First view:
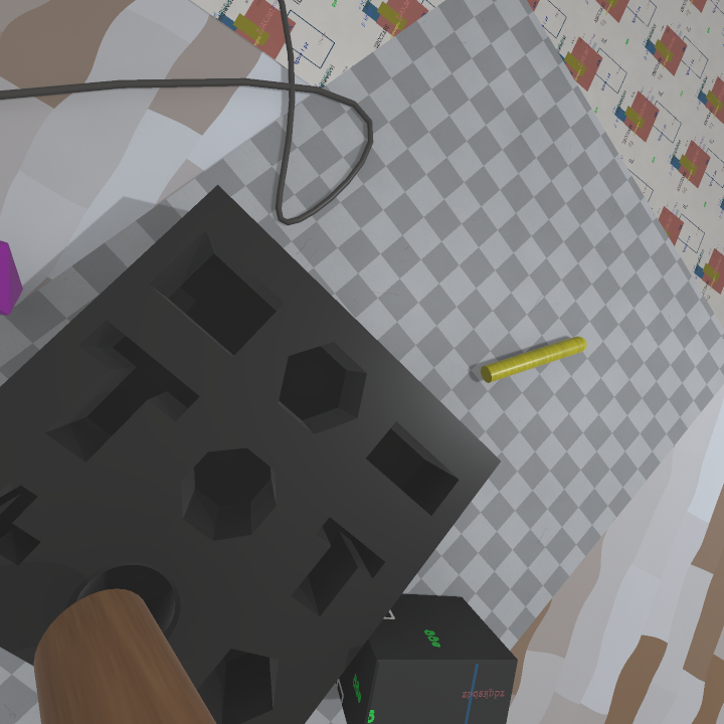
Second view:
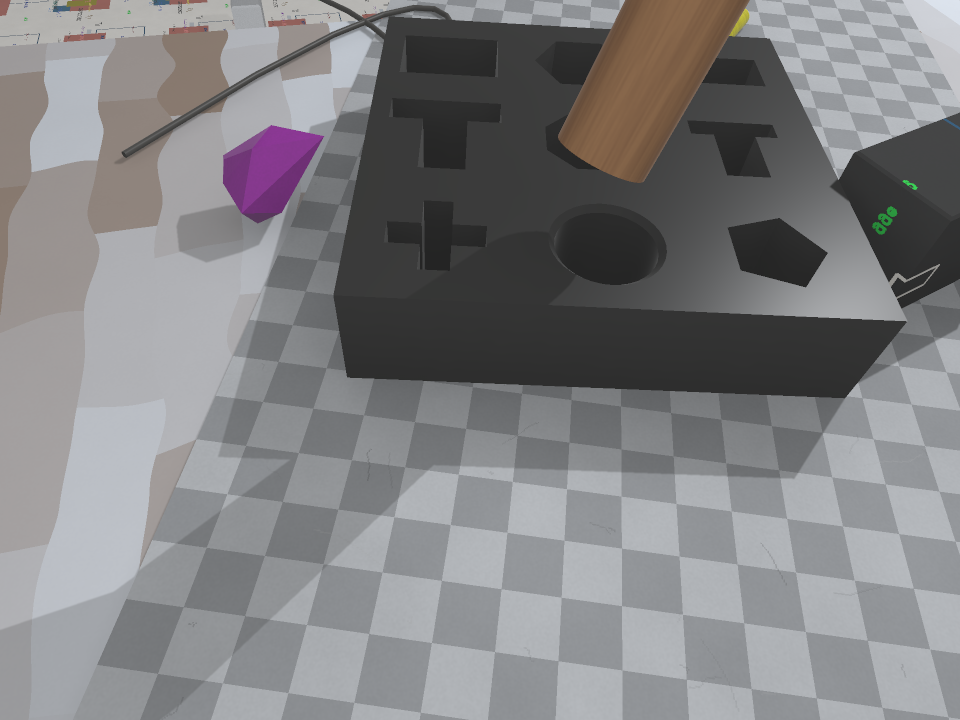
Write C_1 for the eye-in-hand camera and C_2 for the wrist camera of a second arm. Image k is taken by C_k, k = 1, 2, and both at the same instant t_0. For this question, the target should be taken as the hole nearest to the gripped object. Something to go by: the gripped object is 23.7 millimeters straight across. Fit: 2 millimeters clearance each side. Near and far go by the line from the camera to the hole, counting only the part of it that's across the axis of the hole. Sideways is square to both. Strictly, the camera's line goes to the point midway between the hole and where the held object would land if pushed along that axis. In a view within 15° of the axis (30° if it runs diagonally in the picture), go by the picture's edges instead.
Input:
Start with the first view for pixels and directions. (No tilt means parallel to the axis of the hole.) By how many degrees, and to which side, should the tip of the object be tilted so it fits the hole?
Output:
25° to the right
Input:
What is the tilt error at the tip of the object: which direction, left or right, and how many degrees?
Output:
Left, 25°
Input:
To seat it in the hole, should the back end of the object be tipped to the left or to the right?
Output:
left
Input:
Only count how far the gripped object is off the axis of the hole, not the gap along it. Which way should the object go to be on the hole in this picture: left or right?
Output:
right
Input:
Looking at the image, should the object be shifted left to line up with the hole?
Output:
No
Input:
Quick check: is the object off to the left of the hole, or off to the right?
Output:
It's off to the left.
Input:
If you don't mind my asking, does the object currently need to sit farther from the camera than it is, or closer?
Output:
farther
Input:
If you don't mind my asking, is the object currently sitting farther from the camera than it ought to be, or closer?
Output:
closer
